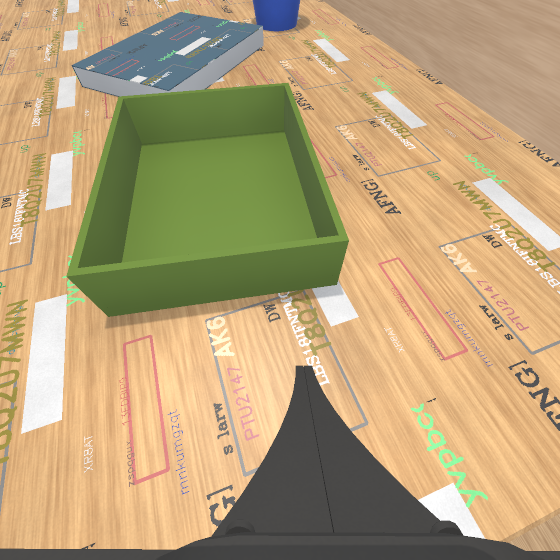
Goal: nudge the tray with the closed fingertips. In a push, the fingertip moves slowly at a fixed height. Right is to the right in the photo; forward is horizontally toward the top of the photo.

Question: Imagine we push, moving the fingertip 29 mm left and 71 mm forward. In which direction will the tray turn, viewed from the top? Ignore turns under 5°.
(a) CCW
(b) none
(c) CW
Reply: b
